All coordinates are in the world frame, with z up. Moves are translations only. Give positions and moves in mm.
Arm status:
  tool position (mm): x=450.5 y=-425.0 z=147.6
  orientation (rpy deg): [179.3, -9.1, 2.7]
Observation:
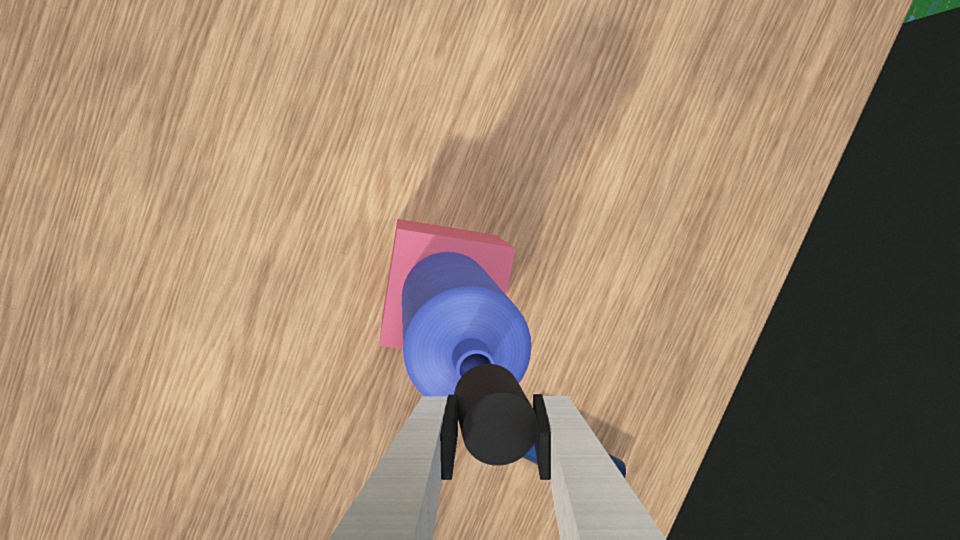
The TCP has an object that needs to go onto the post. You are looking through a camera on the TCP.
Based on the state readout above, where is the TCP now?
x=450.5 y=-425.0 z=147.6
